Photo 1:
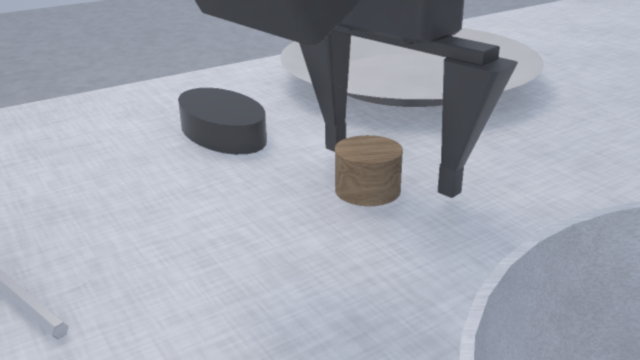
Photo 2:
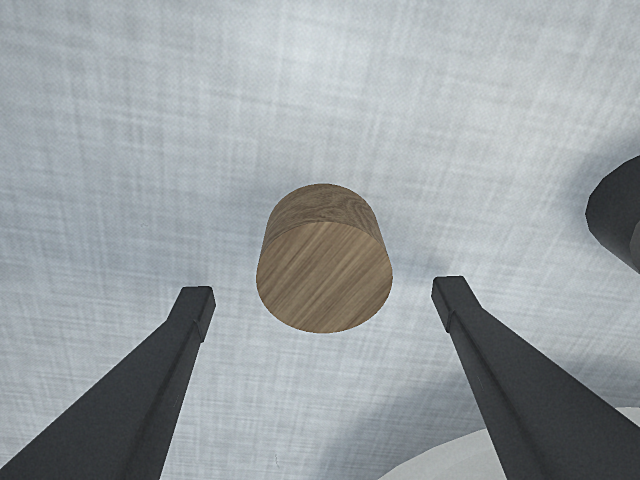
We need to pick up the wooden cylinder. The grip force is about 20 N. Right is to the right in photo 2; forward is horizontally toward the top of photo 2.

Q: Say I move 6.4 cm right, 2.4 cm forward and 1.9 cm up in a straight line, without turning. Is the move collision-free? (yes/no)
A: no
